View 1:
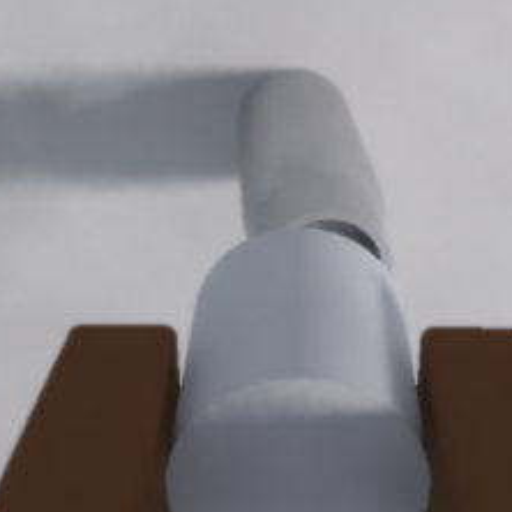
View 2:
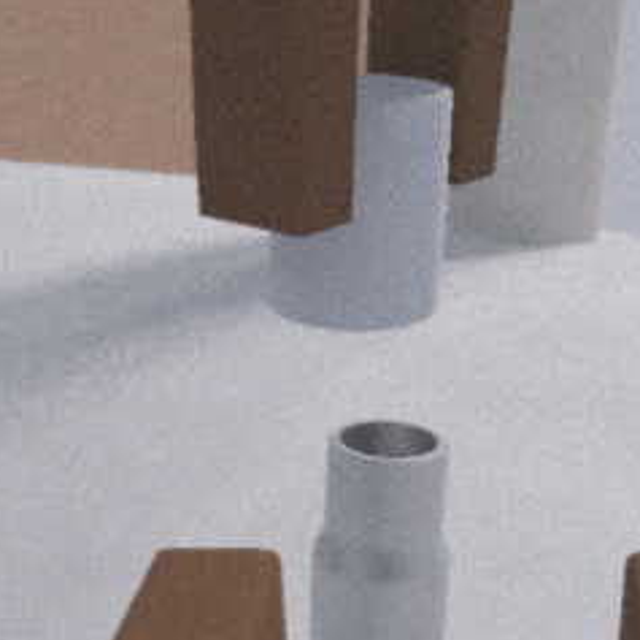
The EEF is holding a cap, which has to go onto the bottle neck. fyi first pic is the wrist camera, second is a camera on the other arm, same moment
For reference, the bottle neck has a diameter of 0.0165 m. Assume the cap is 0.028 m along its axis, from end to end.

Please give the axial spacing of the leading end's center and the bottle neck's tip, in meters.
0.0192 m
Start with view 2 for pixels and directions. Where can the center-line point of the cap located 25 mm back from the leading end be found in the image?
[361, 110]
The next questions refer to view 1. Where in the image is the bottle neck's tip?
[327, 271]
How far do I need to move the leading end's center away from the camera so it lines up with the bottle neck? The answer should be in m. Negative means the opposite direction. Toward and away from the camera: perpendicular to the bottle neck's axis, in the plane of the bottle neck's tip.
+0.0044
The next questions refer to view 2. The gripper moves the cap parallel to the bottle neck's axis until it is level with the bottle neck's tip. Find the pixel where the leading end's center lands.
[346, 442]
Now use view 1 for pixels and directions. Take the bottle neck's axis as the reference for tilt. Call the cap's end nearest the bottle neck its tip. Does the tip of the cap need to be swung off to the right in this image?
No.
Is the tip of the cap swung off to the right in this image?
Yes.
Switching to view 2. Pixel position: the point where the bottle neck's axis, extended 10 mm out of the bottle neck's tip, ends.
[393, 368]
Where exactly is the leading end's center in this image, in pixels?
[354, 302]
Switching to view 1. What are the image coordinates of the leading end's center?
[298, 322]
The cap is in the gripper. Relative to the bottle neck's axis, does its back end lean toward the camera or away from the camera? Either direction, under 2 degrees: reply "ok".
ok
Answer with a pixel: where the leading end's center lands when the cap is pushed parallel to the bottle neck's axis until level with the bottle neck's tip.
[286, 245]
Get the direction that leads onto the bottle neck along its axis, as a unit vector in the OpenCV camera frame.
[-0.11, -0.51, 0.85]
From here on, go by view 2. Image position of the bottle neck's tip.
[388, 439]
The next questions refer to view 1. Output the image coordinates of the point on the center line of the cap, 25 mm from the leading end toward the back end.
[298, 469]
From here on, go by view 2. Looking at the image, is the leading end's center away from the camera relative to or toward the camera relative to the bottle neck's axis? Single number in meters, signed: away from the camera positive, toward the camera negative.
-0.0021
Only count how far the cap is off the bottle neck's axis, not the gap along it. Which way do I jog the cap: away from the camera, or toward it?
away
